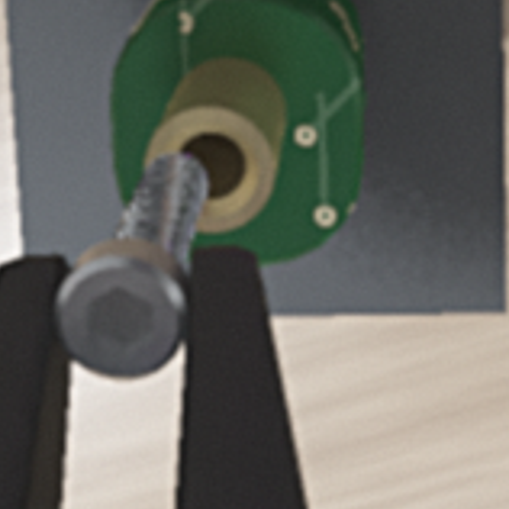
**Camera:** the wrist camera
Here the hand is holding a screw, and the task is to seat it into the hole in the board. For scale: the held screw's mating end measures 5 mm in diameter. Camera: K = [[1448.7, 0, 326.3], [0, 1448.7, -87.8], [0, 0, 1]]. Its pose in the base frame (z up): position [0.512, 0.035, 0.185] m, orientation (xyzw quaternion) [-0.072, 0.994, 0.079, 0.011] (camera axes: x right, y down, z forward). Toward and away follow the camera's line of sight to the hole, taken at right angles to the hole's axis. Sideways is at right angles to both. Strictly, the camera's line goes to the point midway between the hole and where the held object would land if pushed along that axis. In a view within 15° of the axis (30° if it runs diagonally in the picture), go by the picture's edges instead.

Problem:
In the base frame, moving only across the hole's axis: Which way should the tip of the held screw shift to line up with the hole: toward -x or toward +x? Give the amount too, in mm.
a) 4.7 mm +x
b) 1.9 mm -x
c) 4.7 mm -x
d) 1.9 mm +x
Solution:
b
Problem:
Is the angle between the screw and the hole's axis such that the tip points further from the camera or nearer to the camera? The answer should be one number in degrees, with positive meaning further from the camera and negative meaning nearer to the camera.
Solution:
0.0
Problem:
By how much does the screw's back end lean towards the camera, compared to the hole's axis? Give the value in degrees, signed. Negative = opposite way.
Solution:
0.0
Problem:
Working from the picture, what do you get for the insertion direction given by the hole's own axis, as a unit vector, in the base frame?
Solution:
[0.00, 0.00, -1.00]
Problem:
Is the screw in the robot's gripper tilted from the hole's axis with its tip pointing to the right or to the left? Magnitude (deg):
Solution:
0.0°
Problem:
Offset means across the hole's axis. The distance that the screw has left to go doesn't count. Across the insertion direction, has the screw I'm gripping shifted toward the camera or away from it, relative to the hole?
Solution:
It has shifted toward the camera.
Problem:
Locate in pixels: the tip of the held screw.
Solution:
(175, 183)
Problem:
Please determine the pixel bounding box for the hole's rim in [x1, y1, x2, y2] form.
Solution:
[173, 135, 245, 204]
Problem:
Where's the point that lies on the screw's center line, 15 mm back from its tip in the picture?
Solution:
(143, 263)
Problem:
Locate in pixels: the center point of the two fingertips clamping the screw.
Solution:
(133, 265)
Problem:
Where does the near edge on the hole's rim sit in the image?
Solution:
(221, 137)
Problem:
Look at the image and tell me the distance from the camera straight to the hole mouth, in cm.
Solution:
11.6 cm
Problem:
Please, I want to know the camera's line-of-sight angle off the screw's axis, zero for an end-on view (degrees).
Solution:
21.0
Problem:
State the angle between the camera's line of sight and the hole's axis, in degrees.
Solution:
20.0
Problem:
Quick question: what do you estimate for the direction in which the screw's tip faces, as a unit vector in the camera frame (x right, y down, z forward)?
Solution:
[0.03, -0.16, 0.99]
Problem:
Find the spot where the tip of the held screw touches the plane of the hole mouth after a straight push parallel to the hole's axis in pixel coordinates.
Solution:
(187, 152)
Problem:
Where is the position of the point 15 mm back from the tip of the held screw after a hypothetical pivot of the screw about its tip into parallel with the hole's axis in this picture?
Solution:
(143, 263)
